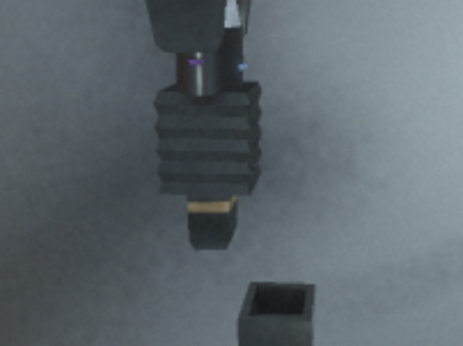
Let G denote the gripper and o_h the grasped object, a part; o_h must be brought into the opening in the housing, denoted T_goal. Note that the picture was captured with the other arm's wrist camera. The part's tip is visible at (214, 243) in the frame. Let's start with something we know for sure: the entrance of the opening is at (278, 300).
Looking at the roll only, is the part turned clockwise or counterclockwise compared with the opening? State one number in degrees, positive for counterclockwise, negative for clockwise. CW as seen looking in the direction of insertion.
0
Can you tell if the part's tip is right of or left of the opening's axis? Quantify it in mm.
11.8 mm left
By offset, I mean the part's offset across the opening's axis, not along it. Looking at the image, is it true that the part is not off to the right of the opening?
Yes
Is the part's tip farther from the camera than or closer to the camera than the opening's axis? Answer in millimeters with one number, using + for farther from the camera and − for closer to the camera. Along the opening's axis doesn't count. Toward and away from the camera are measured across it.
31.6
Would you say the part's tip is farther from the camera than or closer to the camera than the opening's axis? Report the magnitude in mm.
31.6 mm farther
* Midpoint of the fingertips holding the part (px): (206, 46)
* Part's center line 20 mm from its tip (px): (212, 143)
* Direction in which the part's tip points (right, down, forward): [0.01, 0.89, 0.45]
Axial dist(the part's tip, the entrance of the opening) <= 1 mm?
Yes
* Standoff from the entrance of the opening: 0.1 mm
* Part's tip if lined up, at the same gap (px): (278, 299)
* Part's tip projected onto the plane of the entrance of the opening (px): (214, 243)
